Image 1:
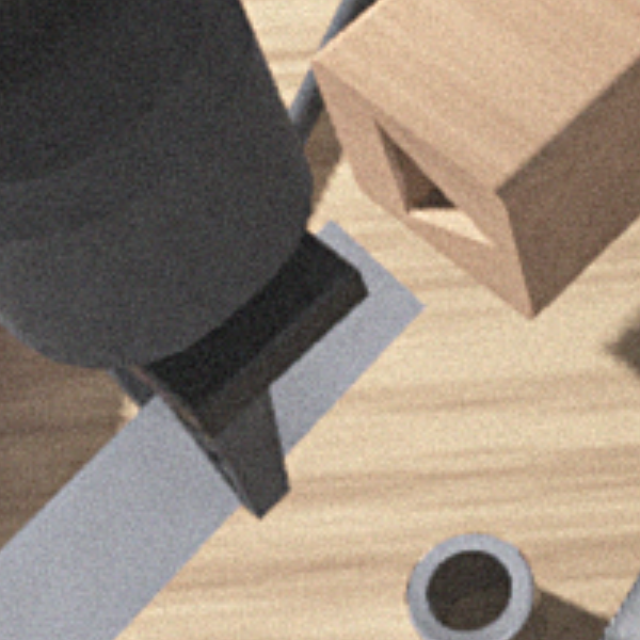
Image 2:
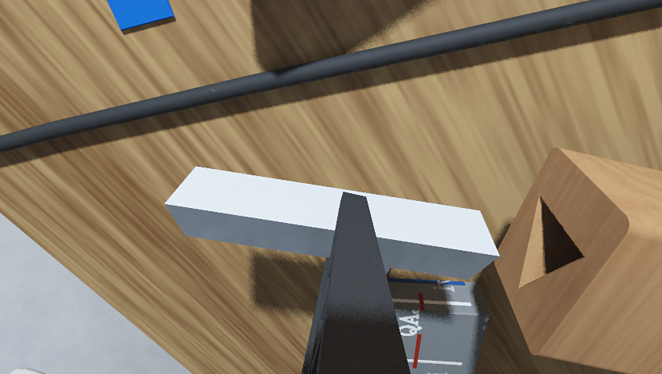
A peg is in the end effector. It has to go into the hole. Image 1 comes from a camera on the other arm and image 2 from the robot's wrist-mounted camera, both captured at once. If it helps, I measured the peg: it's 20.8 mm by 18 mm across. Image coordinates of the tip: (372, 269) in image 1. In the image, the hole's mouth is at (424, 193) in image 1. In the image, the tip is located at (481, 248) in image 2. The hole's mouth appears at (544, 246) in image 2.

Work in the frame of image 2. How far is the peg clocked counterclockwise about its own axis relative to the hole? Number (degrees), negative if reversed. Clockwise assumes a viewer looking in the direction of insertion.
0

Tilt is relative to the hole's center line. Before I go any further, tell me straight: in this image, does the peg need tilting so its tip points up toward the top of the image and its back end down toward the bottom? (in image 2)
No

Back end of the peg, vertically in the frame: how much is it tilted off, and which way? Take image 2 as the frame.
3°, down

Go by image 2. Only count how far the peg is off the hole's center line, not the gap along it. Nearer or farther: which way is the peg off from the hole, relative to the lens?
Farther

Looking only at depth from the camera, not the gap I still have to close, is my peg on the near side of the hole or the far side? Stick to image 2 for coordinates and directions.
It's on the far side.

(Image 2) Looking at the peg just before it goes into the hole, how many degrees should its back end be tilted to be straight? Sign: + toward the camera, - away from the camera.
+2°

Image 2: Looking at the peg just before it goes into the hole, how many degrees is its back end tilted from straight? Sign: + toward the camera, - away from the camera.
-2°

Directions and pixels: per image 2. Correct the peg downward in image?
No
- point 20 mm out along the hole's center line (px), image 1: (338, 272)
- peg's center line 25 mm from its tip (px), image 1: (266, 379)
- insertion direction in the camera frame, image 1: [0.65, -0.66, 0.37]
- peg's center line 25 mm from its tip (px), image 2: (393, 234)
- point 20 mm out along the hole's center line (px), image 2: (475, 230)
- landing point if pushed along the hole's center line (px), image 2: (538, 260)
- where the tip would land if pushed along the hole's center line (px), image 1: (442, 204)

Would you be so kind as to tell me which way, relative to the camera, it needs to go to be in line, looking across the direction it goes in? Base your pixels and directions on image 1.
Away from the camera

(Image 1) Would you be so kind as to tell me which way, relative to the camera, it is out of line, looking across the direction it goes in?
Toward the camera
